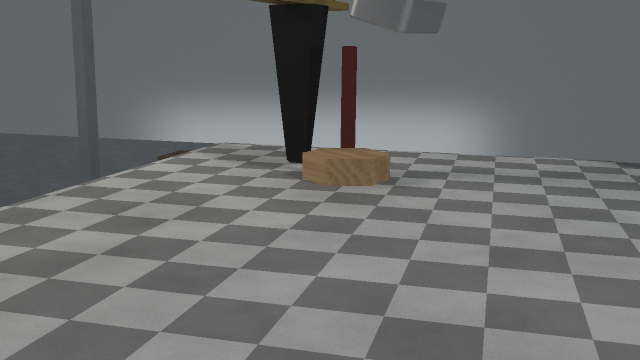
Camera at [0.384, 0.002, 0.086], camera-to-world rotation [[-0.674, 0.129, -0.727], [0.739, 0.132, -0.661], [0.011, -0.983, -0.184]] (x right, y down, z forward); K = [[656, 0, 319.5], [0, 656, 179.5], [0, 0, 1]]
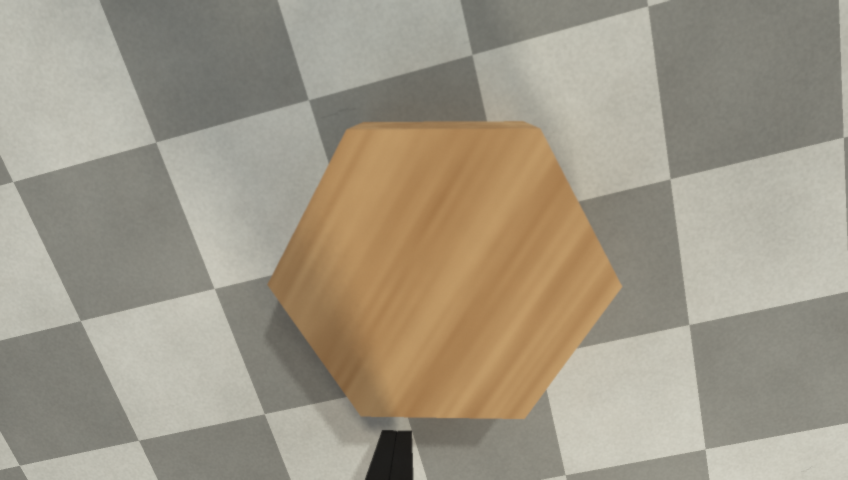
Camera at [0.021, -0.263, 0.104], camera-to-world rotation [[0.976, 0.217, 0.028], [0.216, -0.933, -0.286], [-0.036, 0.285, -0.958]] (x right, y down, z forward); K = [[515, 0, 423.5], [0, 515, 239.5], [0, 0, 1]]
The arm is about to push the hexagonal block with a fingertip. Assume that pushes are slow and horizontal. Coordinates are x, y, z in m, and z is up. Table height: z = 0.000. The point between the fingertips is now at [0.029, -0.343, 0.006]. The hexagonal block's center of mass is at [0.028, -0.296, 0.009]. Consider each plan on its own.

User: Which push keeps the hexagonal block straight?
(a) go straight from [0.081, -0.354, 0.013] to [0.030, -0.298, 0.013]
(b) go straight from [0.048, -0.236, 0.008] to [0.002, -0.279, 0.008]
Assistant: (a)
